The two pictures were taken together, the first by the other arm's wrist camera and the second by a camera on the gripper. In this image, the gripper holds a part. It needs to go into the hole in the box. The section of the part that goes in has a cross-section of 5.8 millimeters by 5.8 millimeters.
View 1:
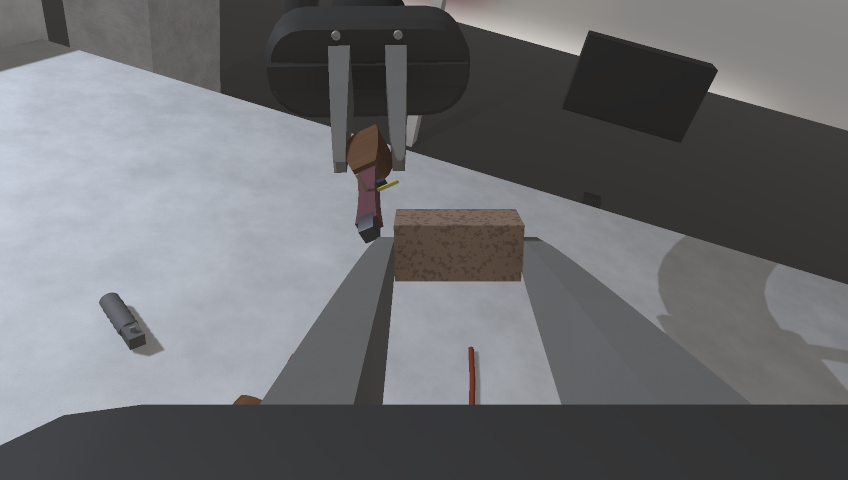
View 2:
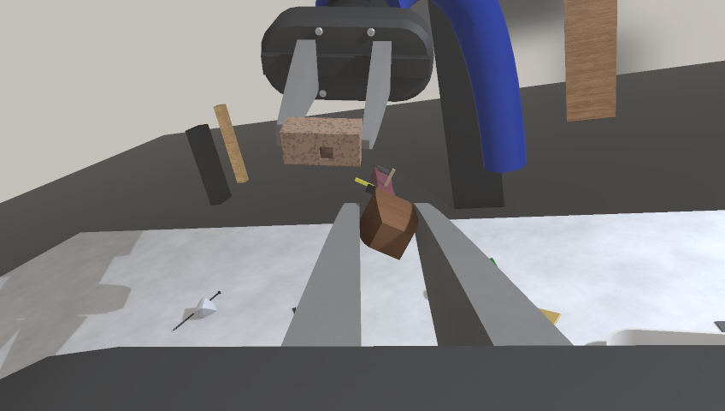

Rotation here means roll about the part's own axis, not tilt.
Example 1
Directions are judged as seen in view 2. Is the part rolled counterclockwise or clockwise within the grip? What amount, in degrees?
Clockwise, 25°
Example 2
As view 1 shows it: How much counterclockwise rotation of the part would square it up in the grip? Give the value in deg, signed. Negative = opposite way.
-25
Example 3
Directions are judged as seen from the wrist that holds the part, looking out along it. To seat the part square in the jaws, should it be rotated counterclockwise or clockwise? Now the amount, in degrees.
Counterclockwise, 25°
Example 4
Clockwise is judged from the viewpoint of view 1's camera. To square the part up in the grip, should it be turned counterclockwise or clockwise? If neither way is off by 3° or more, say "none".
Clockwise
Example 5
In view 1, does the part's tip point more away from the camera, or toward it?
Toward
